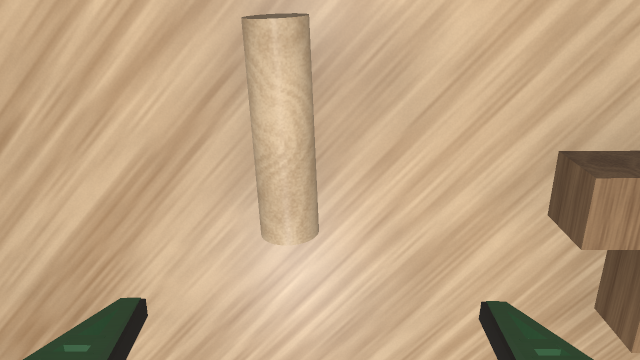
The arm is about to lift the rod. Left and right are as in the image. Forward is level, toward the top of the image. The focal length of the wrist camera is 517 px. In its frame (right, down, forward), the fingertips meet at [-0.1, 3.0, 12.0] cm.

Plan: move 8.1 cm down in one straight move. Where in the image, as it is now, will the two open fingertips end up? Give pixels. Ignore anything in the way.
[213, 178] and [417, 181]

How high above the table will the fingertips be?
2.3 cm

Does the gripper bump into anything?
No.

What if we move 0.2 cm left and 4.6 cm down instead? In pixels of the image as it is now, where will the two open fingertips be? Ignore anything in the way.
[186, 219] and [431, 221]

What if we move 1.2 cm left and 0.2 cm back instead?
[97, 315] and [428, 318]

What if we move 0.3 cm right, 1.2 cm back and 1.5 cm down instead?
[180, 310] and [468, 313]

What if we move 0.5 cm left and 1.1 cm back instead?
[130, 346] and [452, 349]
